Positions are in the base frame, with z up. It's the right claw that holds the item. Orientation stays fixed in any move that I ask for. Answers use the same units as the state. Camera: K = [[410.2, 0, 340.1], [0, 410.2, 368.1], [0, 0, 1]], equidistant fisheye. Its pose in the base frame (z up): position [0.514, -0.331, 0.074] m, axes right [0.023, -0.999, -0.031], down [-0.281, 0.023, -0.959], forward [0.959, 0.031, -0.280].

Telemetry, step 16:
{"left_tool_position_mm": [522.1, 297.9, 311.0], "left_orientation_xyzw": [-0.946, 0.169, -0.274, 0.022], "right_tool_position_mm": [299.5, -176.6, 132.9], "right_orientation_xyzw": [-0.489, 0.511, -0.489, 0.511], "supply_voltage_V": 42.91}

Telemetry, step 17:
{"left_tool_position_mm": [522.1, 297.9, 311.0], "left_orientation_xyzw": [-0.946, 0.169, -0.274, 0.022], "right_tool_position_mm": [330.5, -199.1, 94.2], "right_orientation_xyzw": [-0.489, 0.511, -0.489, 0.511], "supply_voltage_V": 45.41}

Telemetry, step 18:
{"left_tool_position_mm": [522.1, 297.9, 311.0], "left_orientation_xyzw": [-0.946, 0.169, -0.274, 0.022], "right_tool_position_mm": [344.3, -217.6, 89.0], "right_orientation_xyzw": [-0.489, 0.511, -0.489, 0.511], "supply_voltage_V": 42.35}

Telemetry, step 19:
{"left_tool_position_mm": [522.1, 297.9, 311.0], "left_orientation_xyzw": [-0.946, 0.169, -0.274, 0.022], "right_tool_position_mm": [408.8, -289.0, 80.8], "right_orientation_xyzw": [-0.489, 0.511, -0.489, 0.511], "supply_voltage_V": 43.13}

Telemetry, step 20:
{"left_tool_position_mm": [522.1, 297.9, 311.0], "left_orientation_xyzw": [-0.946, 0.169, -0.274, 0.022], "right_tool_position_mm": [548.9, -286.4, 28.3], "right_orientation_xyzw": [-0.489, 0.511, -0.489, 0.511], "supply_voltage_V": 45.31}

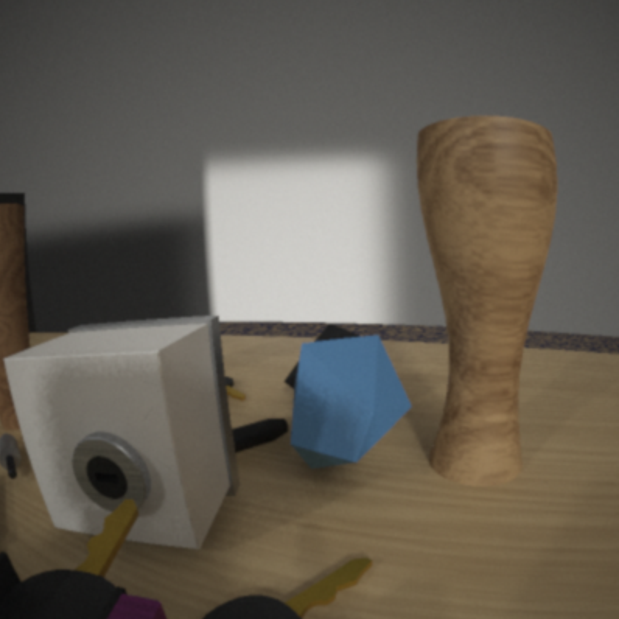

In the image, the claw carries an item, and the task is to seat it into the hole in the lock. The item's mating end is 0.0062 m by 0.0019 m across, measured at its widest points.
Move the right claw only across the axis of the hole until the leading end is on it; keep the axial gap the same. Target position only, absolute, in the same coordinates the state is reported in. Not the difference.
[548.9, -275.0, 28.7]
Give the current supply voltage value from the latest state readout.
45.31 V
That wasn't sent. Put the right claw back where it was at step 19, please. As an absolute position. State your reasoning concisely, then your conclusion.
Now at [548.9, -286.4, 28.3]
Move by [-140.1, -2.6, 52.5]
x: 548.9 - 140.1 = 408.8
y: -286.4 - 2.6 = -289.0
z: 28.3 + 52.5 = 80.8
Answer: [408.8, -289.0, 80.8]
